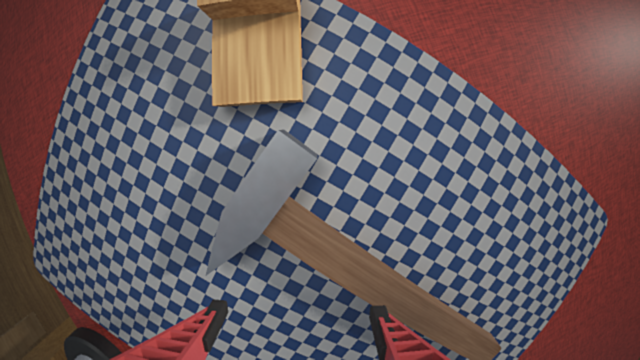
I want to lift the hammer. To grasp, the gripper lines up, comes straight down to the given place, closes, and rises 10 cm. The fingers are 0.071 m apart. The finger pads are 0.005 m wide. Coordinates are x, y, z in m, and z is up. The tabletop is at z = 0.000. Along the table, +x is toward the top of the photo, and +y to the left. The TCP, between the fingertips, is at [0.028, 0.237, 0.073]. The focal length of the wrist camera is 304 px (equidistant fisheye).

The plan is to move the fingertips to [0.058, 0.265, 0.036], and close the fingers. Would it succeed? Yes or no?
No

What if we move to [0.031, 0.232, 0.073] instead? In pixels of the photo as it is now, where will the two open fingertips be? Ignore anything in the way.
[237, 303] and [380, 307]

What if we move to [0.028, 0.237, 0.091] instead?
[217, 327] and [374, 334]
